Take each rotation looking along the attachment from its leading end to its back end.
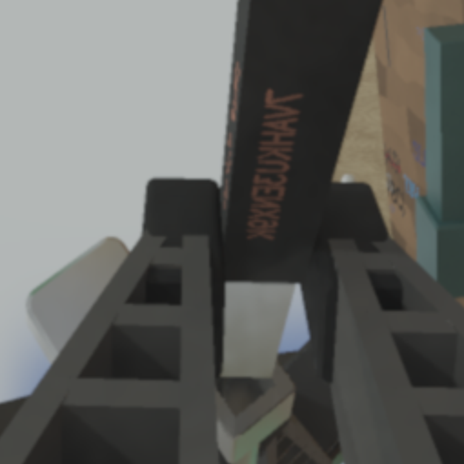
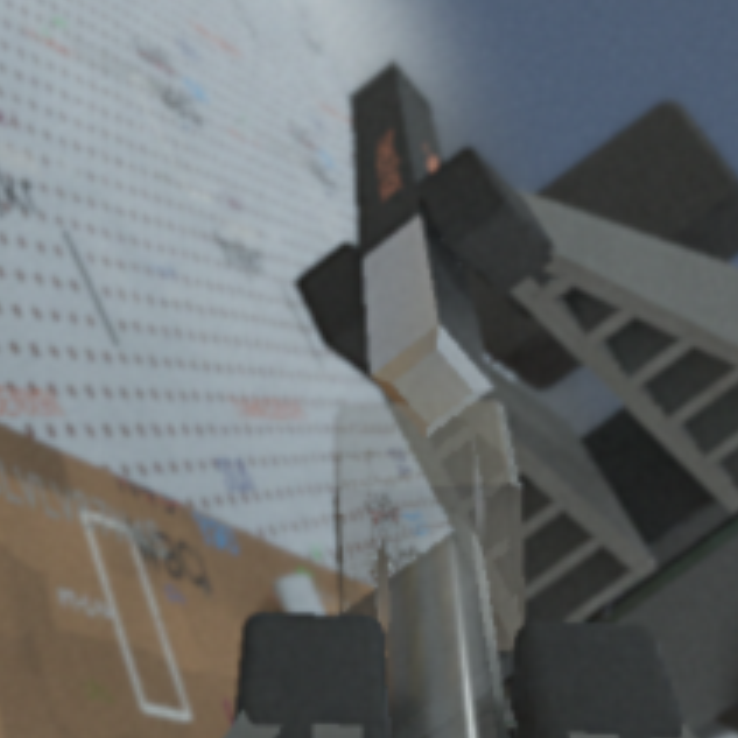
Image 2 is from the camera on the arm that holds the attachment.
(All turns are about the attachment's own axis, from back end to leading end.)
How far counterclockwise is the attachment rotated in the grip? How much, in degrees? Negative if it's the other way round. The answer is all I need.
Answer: -5
